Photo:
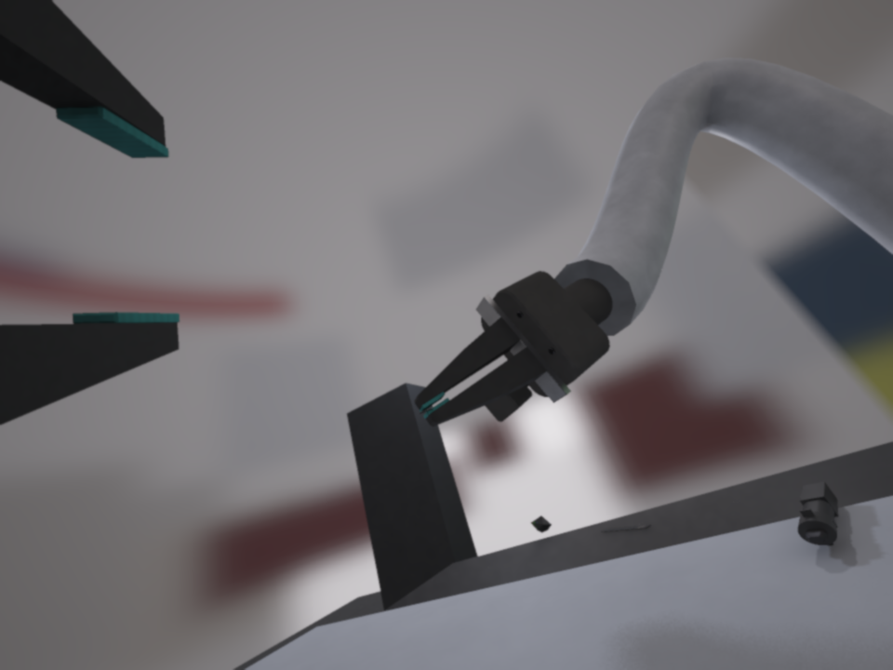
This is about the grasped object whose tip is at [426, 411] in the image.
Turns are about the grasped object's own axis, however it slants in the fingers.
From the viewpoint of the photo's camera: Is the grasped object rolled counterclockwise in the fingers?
no
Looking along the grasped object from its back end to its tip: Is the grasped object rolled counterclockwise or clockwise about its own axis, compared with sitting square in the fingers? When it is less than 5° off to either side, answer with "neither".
counterclockwise
